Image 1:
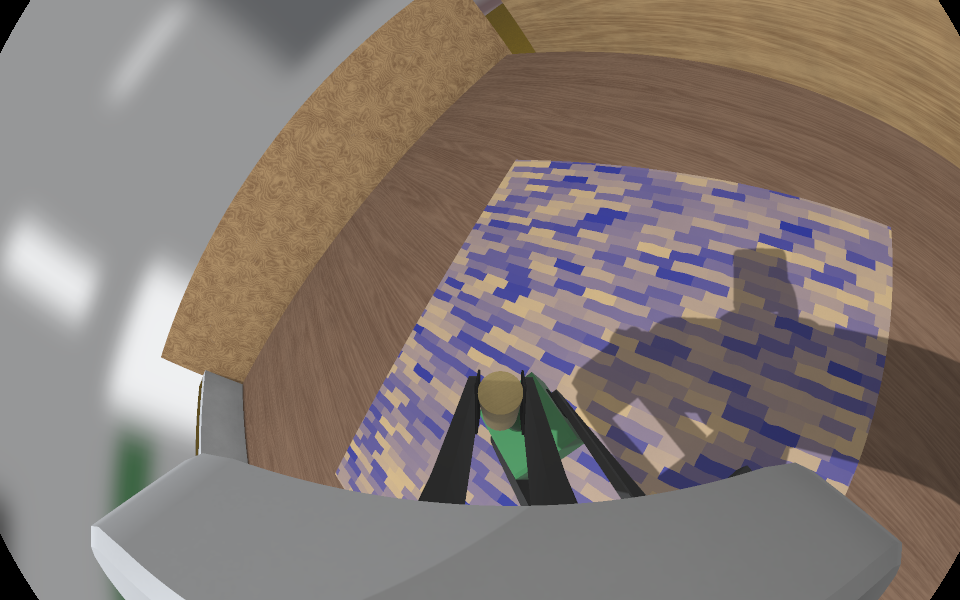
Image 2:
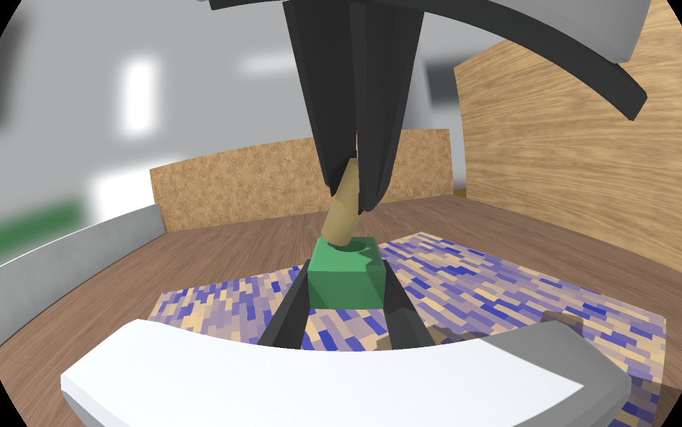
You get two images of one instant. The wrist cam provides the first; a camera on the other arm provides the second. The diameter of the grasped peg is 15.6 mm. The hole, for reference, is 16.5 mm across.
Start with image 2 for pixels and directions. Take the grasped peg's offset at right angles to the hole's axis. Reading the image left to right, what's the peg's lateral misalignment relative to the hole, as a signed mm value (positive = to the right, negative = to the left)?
-7.2 mm
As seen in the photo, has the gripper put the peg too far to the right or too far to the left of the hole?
It has put it too far to the left.
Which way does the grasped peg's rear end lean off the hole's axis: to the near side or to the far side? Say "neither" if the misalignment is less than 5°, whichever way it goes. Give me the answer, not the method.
near side
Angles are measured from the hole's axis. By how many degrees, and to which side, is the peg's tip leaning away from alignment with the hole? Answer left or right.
21 degrees, left
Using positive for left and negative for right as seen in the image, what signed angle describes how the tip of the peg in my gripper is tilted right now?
21°
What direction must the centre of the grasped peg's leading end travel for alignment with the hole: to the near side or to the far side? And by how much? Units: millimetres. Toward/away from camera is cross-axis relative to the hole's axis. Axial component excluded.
near side, 4.0 mm
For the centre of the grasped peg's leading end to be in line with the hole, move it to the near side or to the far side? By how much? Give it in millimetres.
near side, 4.0 mm
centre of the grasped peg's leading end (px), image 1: (500, 414)
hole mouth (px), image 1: (519, 413)
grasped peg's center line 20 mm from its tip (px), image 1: (500, 404)
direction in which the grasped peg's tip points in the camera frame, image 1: [0.04, 0.52, 0.85]
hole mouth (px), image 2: (349, 245)
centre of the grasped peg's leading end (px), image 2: (335, 236)
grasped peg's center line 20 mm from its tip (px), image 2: (349, 203)
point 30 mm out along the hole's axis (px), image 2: (350, 185)
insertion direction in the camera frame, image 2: [0.00, 0.97, 0.23]
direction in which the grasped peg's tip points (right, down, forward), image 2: [-0.35, 0.83, 0.43]
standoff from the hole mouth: 3.5 mm
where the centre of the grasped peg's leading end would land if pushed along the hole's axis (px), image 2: (335, 242)
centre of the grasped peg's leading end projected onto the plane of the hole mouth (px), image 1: (503, 415)
